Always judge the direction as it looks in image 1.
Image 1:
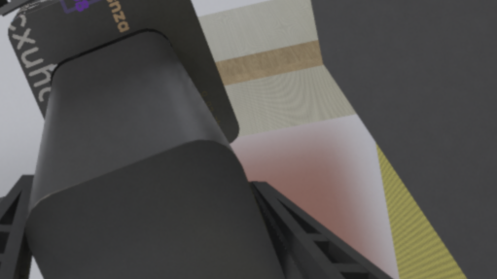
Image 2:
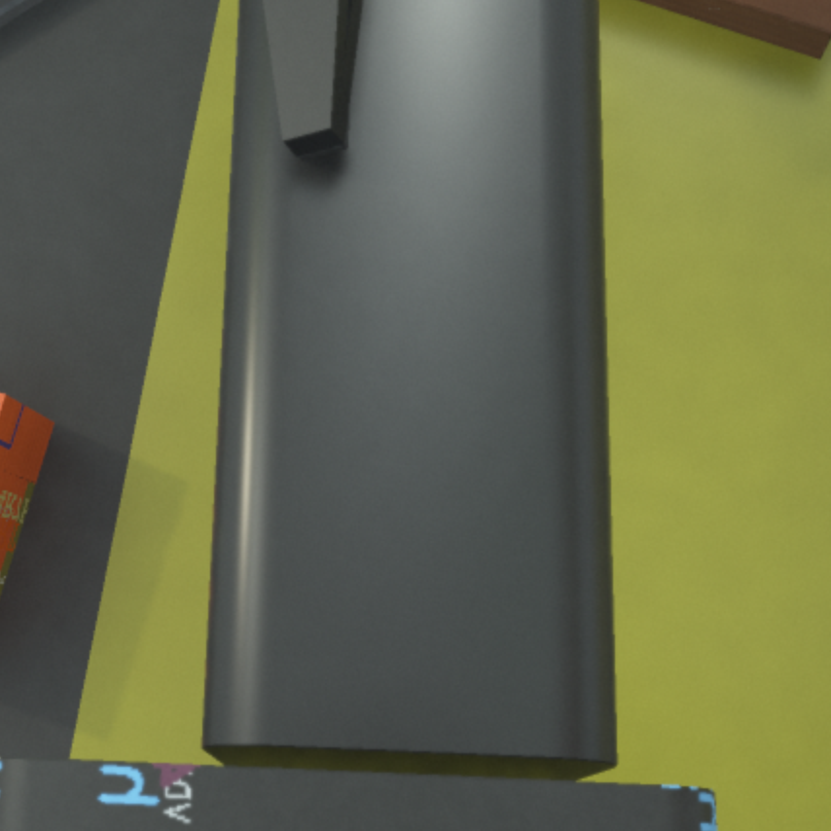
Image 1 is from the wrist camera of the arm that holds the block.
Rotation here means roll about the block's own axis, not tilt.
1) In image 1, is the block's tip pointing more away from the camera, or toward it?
away

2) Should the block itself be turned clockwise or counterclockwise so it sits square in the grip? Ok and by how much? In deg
24 degrees clockwise

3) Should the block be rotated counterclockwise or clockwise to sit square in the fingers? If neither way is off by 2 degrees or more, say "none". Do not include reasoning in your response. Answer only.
clockwise
